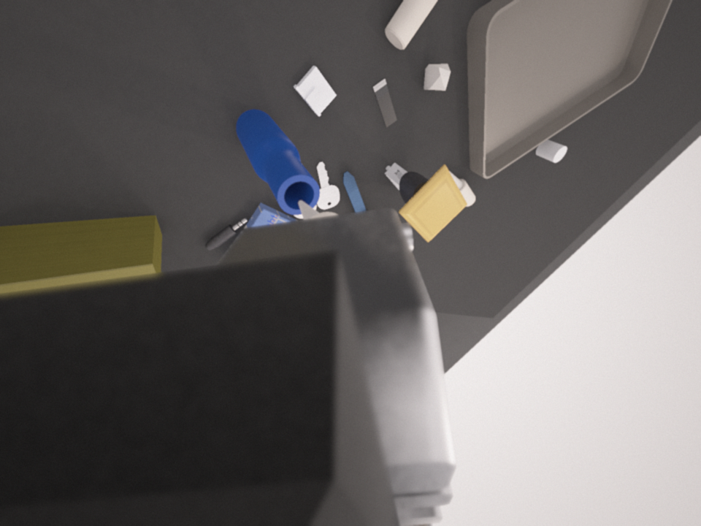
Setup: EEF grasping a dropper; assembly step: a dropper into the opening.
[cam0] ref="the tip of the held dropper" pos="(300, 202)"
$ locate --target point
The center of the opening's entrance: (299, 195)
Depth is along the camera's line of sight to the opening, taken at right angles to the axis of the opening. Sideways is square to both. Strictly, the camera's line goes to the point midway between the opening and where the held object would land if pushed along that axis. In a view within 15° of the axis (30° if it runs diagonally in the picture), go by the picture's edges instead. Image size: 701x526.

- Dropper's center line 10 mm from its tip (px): (307, 212)
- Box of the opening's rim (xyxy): [284, 181, 314, 209]
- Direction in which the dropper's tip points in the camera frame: [-0.43, -0.54, 0.72]
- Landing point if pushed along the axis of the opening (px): (293, 191)
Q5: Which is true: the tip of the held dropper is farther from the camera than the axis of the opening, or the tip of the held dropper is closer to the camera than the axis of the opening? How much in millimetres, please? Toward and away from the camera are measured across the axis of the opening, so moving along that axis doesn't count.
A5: 3.4 mm closer
